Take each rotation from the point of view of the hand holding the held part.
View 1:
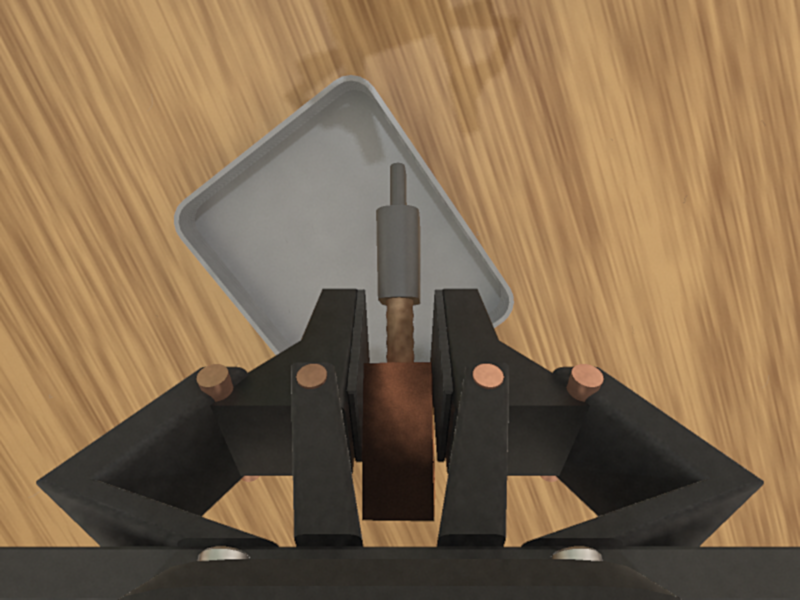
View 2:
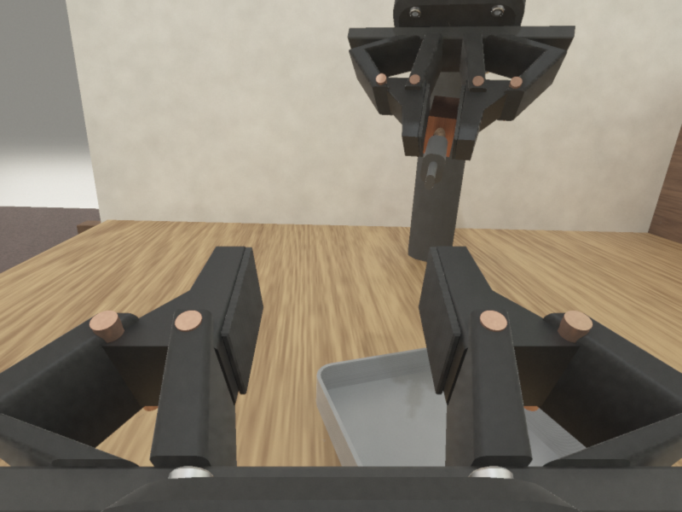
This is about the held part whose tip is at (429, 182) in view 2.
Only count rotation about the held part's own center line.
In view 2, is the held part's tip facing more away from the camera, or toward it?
Toward
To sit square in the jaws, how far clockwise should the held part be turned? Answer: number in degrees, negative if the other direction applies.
5
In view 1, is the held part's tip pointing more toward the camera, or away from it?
Away
